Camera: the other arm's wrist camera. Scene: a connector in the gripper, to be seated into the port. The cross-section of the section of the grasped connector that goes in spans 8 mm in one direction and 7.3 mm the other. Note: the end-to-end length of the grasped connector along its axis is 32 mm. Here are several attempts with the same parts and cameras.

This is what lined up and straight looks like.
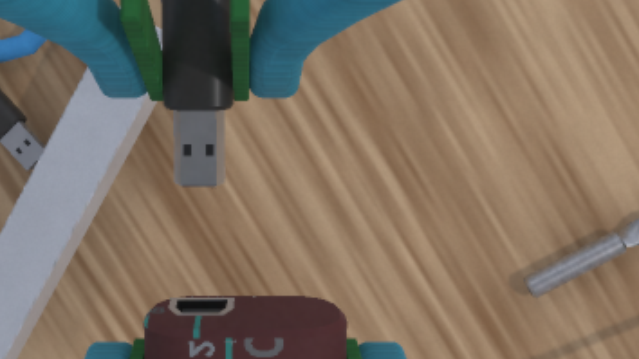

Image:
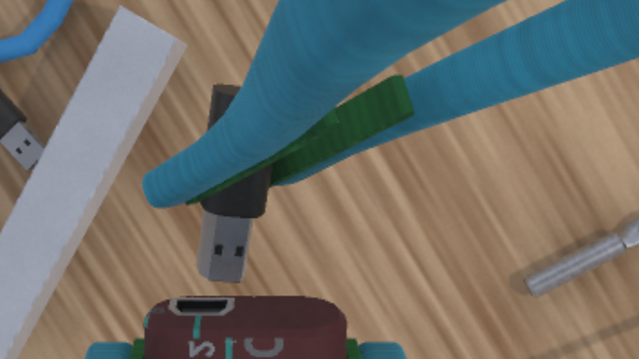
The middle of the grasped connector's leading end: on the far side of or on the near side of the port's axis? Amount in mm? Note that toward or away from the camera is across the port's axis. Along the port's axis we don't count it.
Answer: 7.5 mm to the far side
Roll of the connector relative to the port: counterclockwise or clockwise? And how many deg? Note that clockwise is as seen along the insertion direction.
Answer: 10° counterclockwise
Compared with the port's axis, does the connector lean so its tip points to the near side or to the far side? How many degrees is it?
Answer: 4° to the far side
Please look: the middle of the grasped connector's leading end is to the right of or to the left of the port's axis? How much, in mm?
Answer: 3.4 mm right
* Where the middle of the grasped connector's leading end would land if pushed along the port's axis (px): (221,294)

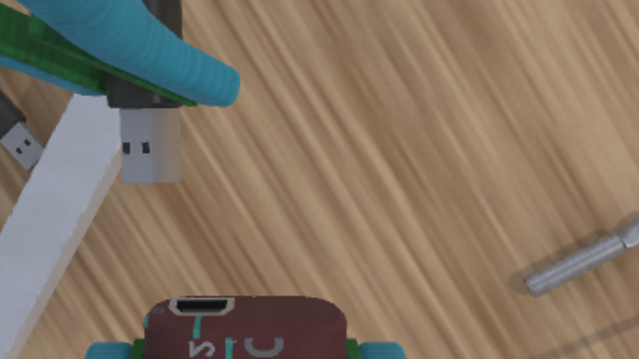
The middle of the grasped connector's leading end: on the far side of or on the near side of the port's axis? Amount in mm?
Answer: 1.7 mm to the far side
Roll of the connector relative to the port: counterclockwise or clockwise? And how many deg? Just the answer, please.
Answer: 25° clockwise
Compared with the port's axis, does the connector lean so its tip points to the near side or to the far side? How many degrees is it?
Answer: 6° to the near side
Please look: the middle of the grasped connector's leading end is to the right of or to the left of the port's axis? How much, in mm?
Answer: 8.1 mm left
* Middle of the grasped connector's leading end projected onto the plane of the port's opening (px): (152,304)

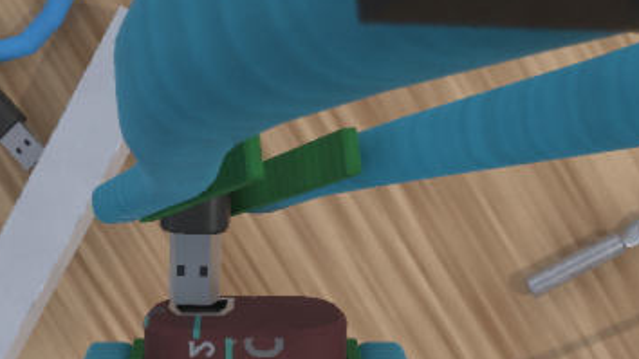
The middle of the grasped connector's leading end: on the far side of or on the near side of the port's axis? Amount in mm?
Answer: 2.3 mm to the near side
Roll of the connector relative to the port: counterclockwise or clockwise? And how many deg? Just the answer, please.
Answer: 3° clockwise
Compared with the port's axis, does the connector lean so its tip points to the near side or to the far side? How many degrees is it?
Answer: 0°
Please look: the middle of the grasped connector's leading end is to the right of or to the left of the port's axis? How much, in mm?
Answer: 1.2 mm left
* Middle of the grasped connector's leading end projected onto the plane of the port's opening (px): (193,310)

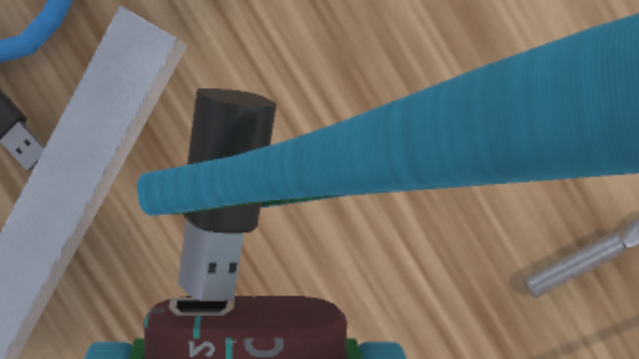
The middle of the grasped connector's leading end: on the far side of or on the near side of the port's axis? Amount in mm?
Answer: 4.7 mm to the near side
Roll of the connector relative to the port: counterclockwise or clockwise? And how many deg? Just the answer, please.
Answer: 25° counterclockwise
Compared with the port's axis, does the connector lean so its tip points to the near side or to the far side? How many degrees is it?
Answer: 6° to the far side
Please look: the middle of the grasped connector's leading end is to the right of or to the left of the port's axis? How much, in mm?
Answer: 1.2 mm right
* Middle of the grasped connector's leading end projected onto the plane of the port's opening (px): (208,314)

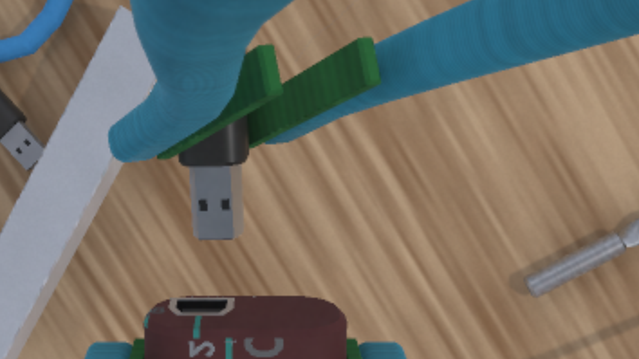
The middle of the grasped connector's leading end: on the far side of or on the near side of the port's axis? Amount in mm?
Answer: 1.2 mm to the near side
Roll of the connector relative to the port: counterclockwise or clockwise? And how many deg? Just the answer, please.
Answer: 4° clockwise
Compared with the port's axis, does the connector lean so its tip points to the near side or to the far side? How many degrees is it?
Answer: 1° to the far side
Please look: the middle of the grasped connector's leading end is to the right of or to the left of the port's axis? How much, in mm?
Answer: 2.9 mm right
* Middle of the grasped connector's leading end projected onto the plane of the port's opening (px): (218,308)

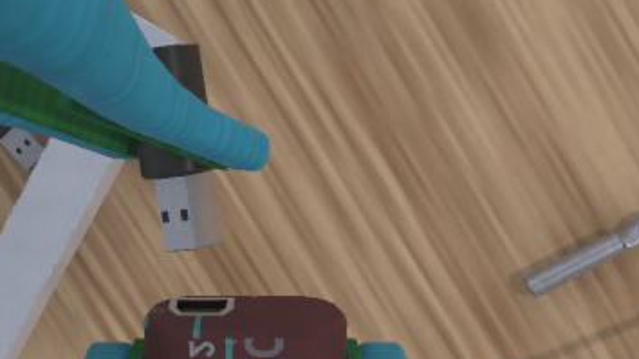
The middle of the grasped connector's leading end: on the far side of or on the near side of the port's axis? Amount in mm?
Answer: 0.5 mm to the near side
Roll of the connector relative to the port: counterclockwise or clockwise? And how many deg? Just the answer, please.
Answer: 25° clockwise
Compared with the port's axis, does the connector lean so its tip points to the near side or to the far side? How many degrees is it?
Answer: 6° to the near side
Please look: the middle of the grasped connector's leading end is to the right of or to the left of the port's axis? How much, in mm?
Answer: 1.5 mm left
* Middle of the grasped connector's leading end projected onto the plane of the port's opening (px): (192,307)

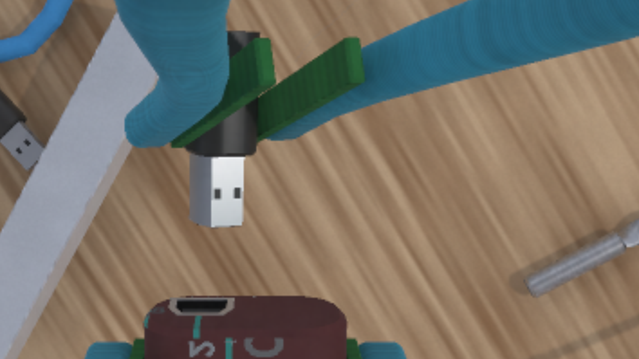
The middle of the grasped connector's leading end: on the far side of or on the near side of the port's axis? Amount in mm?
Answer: 7.1 mm to the far side
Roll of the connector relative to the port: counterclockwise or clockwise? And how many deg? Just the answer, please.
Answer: 23° counterclockwise
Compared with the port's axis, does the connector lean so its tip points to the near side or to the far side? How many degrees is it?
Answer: 0°
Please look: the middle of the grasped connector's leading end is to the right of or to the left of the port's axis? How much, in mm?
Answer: 3.0 mm right
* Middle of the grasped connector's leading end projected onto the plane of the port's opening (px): (219,294)
